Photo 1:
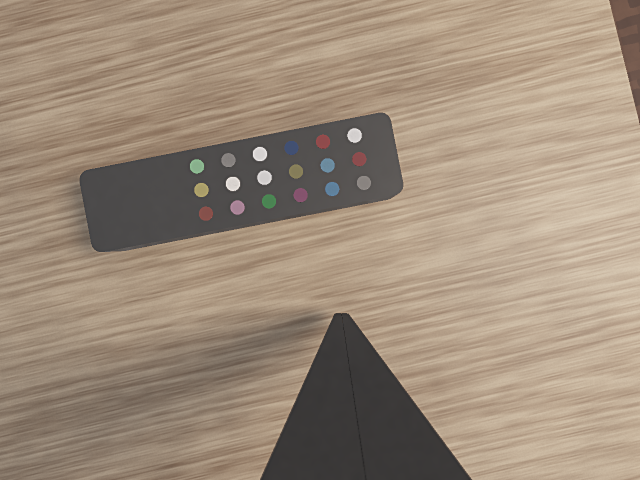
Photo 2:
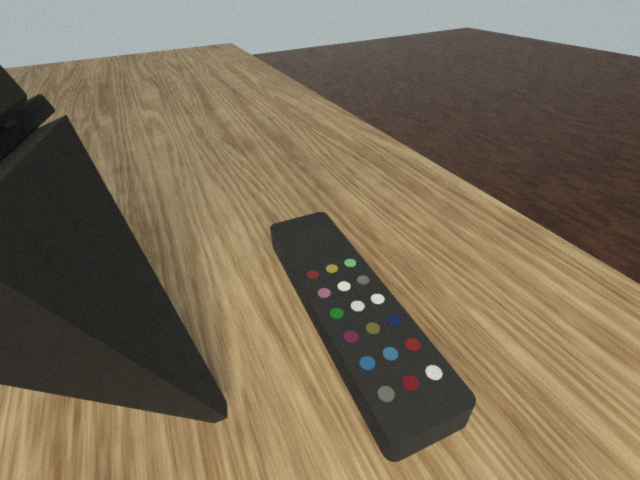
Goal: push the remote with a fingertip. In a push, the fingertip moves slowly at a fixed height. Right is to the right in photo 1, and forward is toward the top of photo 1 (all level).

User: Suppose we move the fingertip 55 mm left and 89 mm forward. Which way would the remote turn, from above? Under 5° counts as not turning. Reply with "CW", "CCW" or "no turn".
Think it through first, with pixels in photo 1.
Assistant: The push goes from (341, 316) to (234, 144).
In photo 1, it goes mostly up.
The center of mass is at (245, 185).
The push's line passes right of the center of mass.
Pushing up, right of the center of mass, turns it counterclockwise.
Answer: CCW

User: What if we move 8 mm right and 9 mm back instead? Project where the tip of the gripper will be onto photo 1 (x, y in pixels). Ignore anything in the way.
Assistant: (356, 334)
